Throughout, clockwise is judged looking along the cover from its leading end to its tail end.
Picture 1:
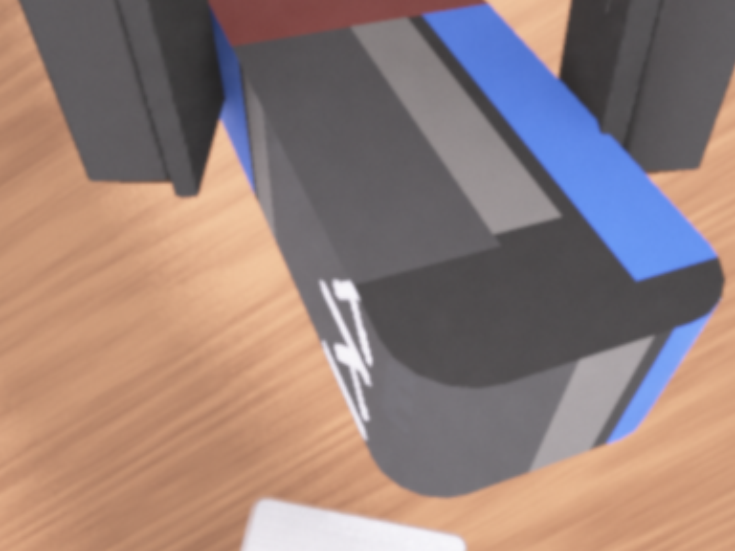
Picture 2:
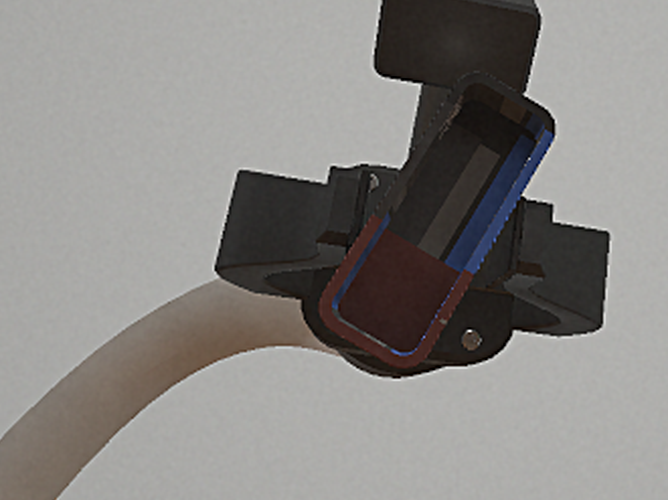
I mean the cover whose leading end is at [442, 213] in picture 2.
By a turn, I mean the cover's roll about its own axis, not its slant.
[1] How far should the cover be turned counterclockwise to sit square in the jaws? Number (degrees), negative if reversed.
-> 22
